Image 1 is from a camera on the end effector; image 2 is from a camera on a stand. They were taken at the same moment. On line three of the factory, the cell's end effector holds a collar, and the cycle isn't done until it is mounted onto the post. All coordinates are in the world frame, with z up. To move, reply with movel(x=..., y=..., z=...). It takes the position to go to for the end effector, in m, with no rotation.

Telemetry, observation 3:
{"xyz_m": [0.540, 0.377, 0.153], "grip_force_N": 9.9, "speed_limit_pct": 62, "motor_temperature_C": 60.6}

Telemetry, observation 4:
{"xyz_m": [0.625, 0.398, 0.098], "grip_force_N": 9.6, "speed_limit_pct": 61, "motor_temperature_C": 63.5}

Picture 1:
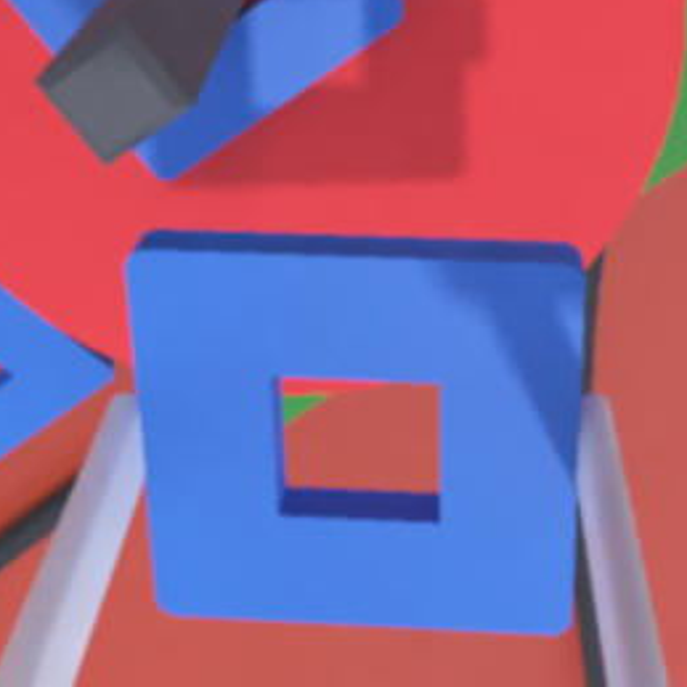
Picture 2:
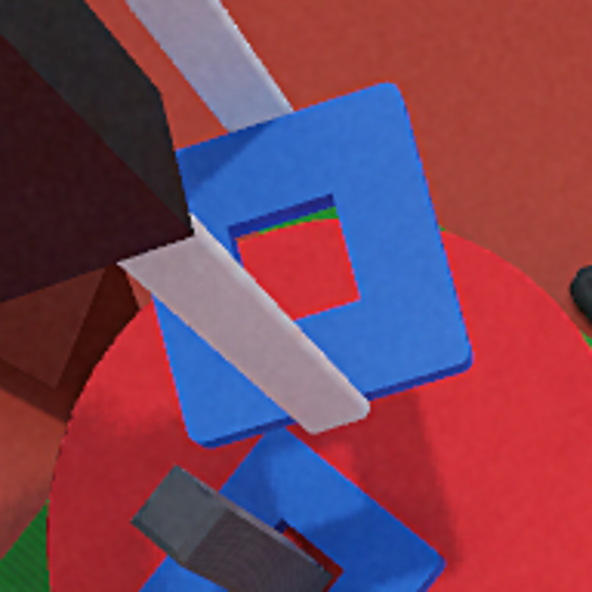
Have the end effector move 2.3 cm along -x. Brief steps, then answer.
Now at [0.625, 0.398, 0.098]
Move by [-0.023, 0.000, 0.000]
x: 0.625 - 0.023 = 0.602
y: 0.398 + 0.000 = 0.398
z: 0.098 + 0.000 = 0.098
Final answer: movel(x=0.602, y=0.398, z=0.098)
